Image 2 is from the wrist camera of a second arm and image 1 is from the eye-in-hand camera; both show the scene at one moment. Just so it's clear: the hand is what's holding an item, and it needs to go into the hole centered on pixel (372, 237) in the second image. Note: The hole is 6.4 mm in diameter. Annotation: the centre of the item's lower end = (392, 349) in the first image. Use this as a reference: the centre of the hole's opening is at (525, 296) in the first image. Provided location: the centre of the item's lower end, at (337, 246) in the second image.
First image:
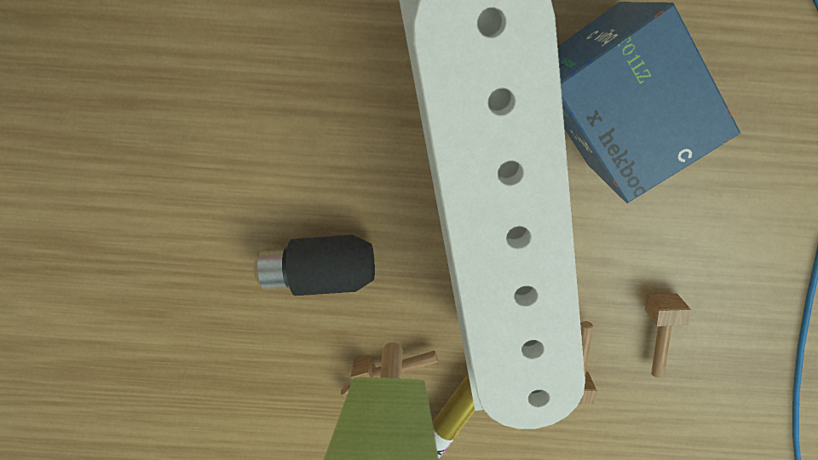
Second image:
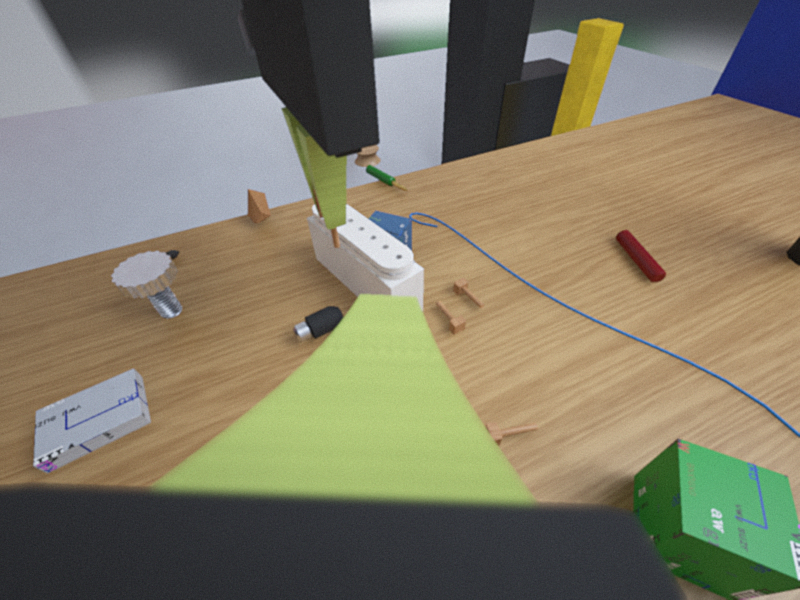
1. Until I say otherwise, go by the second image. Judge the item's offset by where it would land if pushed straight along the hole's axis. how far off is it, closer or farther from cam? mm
closer, 21 mm
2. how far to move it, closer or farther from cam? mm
farther, 21 mm
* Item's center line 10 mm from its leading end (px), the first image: (390, 373)
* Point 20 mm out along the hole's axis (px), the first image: (540, 338)
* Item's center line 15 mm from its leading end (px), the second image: (334, 231)
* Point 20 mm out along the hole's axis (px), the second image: (370, 218)
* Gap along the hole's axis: 11 mm
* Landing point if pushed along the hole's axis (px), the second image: (339, 257)
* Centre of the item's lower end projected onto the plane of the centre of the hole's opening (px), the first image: (394, 326)
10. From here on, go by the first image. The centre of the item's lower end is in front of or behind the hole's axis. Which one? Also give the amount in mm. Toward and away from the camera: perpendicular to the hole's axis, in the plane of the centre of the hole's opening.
Behind, 5 mm
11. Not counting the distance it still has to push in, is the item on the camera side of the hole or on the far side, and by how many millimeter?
On the far side, 5 mm.
